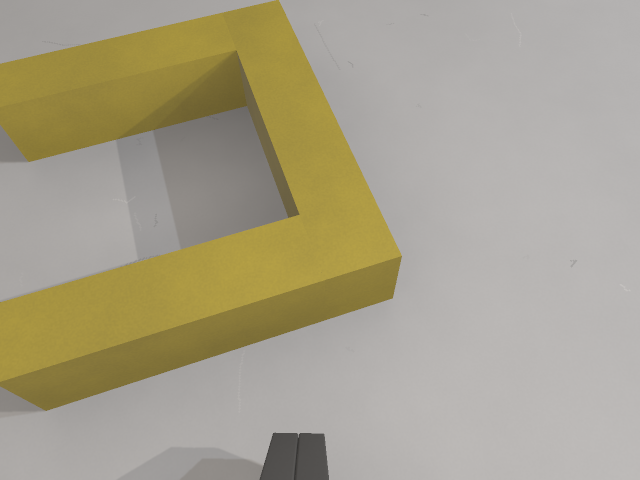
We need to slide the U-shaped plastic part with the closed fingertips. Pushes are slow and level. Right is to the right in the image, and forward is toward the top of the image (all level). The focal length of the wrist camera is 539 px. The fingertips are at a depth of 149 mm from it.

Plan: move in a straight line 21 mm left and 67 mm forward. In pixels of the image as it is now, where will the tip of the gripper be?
[240, 247]

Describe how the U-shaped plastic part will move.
It slides along with almost no turn.

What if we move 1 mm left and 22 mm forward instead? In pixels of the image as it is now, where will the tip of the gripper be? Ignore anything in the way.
[296, 378]
